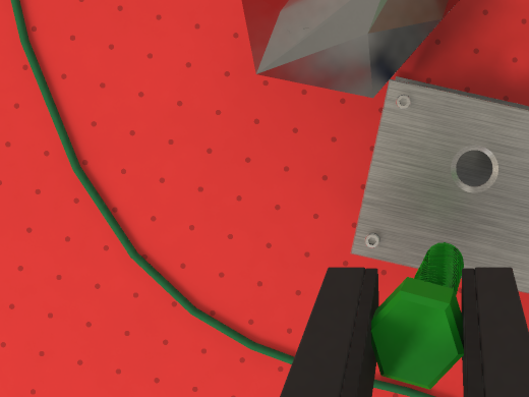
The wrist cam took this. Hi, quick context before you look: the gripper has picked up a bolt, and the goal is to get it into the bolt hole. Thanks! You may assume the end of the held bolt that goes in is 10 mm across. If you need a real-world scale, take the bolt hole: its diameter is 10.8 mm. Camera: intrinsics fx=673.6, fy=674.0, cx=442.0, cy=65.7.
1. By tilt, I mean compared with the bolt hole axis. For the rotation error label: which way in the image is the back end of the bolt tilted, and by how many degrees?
Left, 6°
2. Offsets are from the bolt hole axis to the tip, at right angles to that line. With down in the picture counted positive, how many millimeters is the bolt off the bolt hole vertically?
17.4 mm
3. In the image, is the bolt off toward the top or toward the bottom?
Bottom
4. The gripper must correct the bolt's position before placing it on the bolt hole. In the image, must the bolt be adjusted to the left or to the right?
To the right
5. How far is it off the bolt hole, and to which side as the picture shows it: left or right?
8.9 mm to the left
